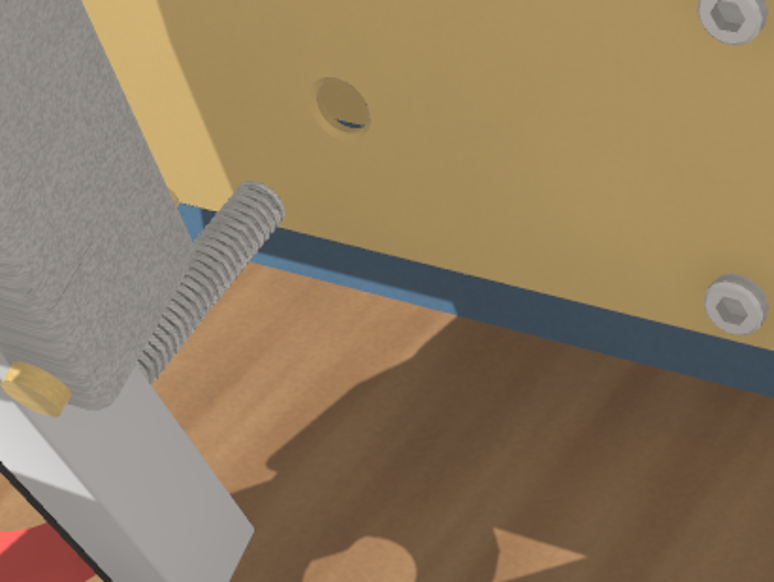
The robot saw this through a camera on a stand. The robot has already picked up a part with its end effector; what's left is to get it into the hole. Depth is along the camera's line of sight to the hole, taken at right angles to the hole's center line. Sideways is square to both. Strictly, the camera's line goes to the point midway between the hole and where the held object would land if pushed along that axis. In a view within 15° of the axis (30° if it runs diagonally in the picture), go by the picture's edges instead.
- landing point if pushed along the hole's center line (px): [317, 149]
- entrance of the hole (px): [339, 109]
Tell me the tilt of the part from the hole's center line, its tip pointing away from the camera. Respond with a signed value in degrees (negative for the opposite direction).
-7
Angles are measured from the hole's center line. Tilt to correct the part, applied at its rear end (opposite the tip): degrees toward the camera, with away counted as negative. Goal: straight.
7°
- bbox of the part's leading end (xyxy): [239, 179, 286, 221]
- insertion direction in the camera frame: [0.50, -0.50, 0.71]
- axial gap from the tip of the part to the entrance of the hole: 11.0 mm
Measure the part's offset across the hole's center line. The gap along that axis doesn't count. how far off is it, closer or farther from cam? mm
farther, 6.7 mm
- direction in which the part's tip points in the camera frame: [0.48, -0.64, 0.60]
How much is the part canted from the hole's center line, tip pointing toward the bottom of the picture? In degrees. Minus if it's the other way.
-7
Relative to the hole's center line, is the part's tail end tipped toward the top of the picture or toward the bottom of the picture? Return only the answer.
down
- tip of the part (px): [262, 200]
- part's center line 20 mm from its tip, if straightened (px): [153, 302]
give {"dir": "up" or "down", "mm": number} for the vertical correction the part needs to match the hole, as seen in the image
{"dir": "up", "mm": 1.6}
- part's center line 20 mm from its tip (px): [158, 329]
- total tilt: 10°
